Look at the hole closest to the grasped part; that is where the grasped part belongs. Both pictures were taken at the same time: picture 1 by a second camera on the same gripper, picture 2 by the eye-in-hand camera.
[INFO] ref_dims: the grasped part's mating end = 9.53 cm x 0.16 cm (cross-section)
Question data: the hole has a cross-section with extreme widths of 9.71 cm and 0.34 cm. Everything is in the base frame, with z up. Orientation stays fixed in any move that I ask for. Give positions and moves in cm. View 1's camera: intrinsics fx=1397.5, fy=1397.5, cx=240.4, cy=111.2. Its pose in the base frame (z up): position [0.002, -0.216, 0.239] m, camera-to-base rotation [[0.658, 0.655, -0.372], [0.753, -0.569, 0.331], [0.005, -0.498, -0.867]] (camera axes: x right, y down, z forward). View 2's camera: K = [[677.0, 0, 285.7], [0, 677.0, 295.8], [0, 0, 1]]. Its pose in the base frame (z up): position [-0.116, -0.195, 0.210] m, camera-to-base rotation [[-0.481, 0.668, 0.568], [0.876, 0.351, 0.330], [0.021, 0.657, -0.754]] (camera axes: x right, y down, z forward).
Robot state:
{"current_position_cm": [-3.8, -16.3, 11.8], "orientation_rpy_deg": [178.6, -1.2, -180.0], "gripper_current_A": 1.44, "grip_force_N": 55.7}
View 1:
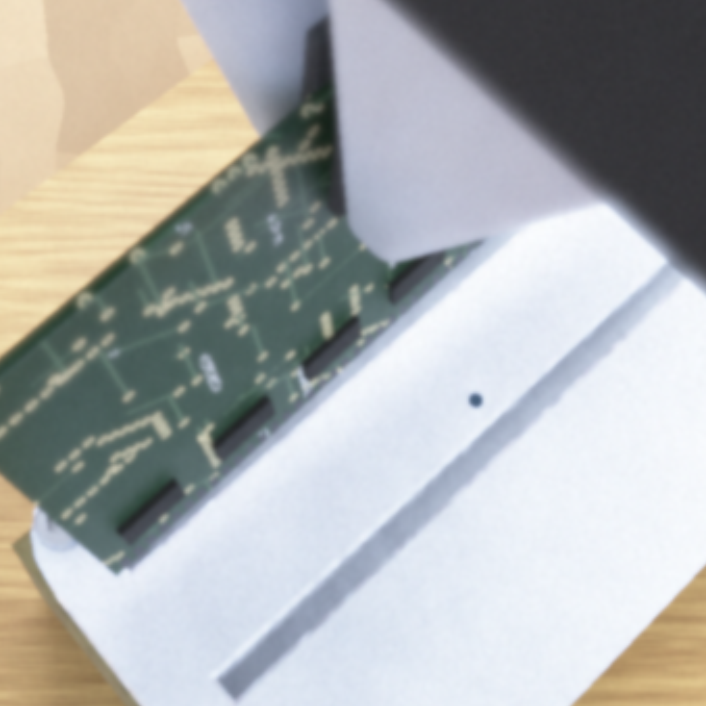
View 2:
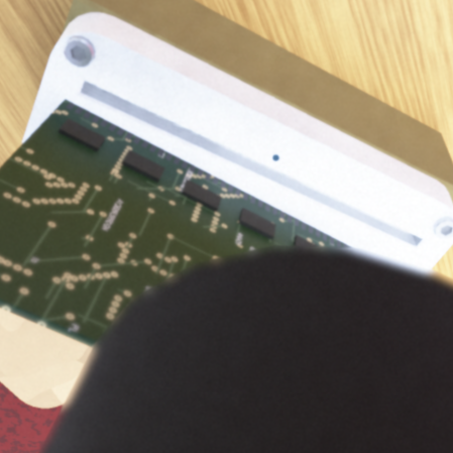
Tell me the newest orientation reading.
[178.6, -1.2, -180.0]

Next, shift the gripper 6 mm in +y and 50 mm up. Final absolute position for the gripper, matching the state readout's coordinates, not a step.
[-3.8, -15.7, 16.8]

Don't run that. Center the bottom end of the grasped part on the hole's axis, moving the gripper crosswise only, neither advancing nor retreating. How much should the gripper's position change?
[-0.2, 0.3, 0.0]
